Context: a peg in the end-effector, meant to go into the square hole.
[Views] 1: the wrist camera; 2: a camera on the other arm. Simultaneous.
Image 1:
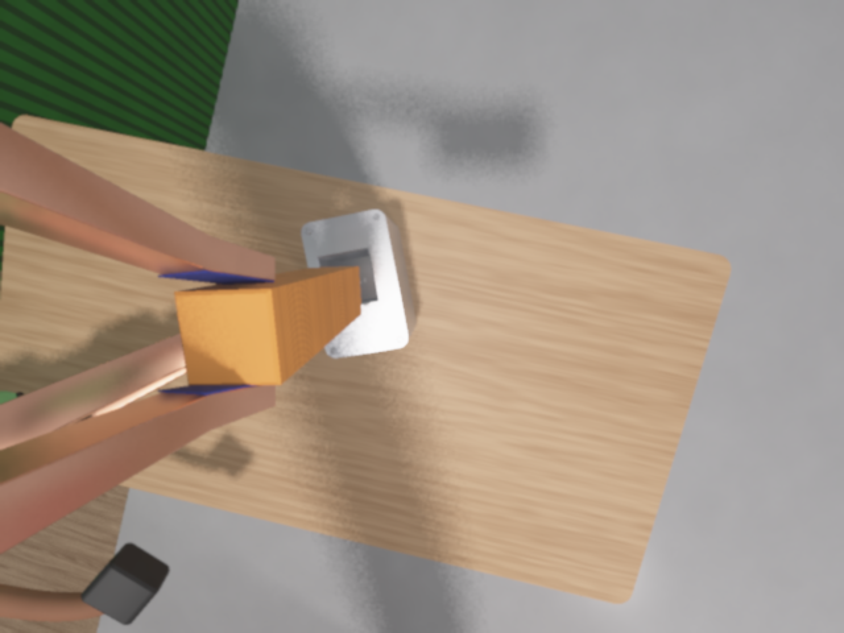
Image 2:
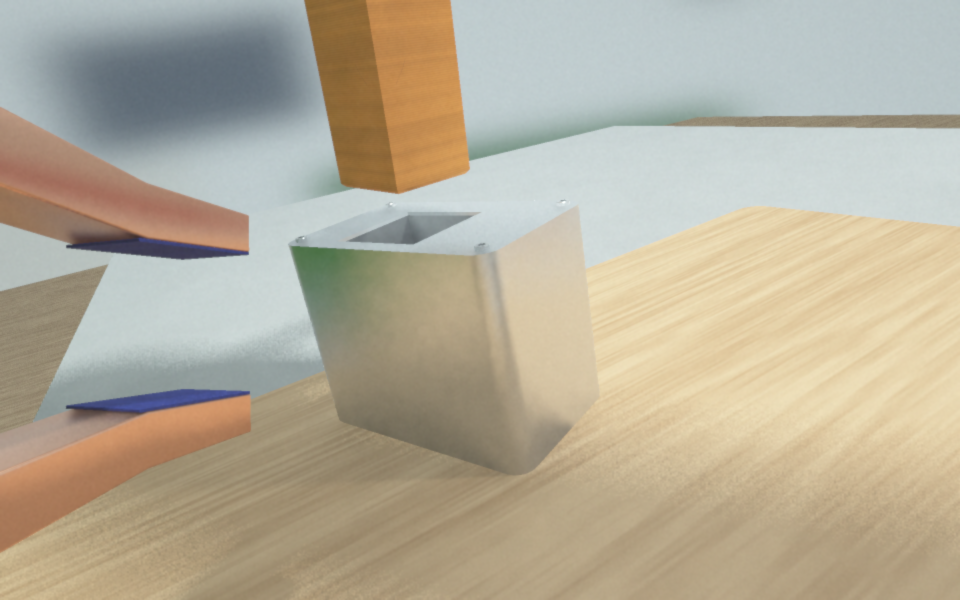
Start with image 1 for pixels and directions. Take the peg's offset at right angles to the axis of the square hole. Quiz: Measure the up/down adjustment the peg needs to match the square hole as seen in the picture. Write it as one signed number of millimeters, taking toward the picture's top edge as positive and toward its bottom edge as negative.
+6.8 mm
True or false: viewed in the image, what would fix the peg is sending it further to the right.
True
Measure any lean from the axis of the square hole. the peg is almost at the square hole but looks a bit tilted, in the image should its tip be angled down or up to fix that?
its tip should be angled down.
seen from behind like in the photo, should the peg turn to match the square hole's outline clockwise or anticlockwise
anticlockwise
